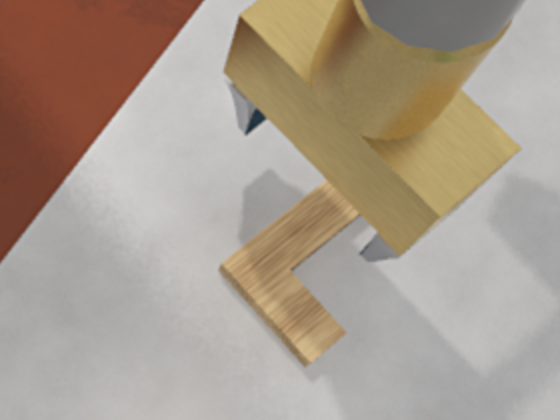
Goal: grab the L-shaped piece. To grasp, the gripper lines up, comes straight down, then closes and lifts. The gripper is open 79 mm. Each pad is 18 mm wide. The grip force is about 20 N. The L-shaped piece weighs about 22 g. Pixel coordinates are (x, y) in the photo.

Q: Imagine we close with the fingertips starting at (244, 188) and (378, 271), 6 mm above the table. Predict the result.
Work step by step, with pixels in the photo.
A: Way in: clear.
The fingers overlap it by 5 mm from their tips.
Width at the pads: 29 mm
Once gripped, the pads press on it head-on.
Weight: about 22 g
Center of mass: (310, 246), 11 mm horizontally from the middle of where it's gripped
The pads can hold that.
Answer: It's held firmly, and lifts cleanly.
